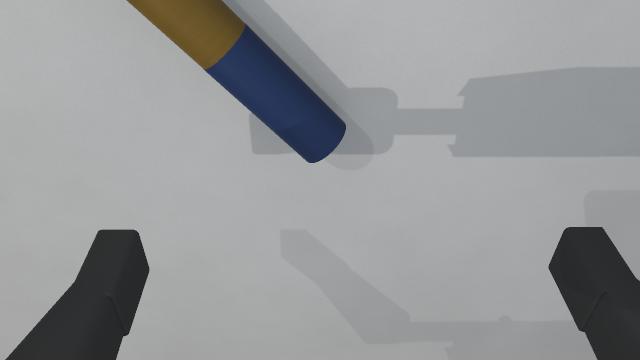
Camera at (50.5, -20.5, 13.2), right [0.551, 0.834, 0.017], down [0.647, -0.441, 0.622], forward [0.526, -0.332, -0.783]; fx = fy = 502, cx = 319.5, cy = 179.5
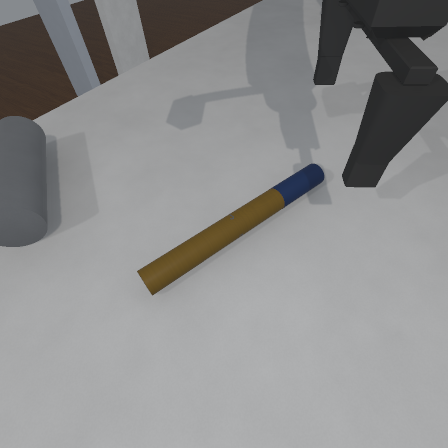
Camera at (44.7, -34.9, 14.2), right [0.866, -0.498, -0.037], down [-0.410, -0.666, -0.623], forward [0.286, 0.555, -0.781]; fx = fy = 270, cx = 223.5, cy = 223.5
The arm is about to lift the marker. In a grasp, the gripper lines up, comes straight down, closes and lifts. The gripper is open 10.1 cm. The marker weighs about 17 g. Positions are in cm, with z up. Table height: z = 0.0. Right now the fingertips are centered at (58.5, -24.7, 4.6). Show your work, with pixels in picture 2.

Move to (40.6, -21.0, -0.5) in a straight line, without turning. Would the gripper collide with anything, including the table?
Path of the gripper's tip: (337, 121) to (75, 248)
Height above the table: 4.6 cm to -0.5 cm
After 11.1 cm, a finger hits the marker at (151, 269).
Answer: Yes.
